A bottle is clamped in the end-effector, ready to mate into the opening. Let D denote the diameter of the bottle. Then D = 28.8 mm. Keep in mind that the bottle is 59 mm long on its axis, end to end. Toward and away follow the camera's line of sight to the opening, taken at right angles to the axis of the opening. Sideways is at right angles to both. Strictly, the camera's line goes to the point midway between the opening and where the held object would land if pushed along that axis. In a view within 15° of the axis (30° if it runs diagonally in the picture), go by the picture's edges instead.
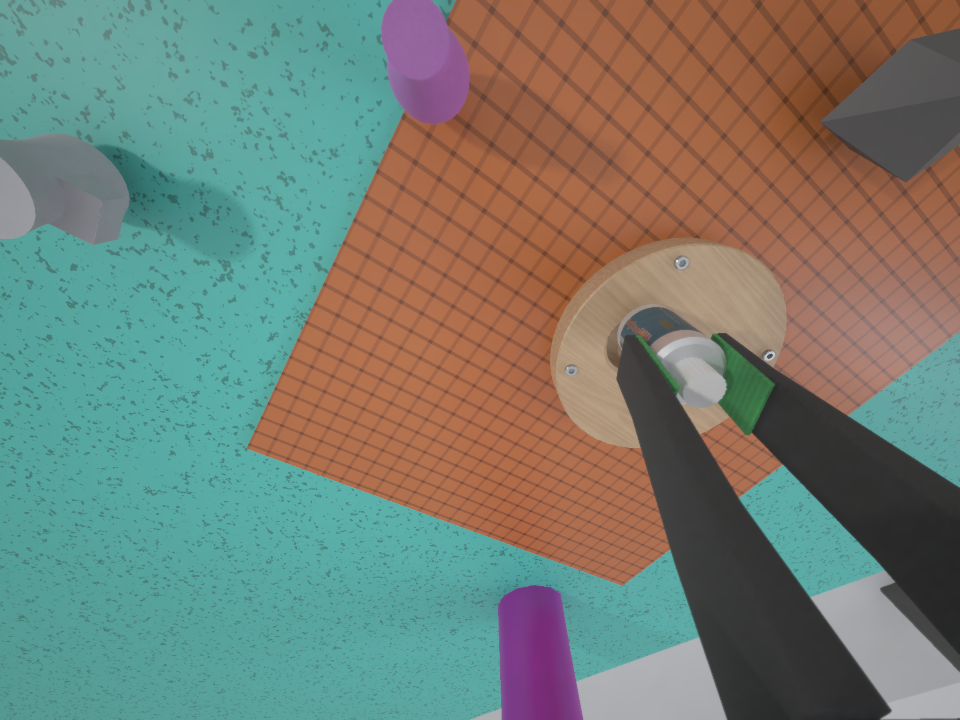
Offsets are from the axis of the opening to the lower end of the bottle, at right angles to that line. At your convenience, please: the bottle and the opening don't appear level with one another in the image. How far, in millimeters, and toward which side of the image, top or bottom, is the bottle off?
Toward the top, 8 mm
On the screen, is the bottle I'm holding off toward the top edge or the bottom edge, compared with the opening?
top
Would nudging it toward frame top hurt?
Yes
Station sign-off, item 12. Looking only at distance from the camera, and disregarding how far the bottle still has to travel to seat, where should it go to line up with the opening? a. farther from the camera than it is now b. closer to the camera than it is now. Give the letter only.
a
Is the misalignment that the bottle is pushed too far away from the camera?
No
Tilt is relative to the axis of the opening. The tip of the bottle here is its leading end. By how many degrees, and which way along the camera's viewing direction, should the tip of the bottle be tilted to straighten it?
8° toward the camera
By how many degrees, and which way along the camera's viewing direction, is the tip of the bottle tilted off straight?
8° away from the camera
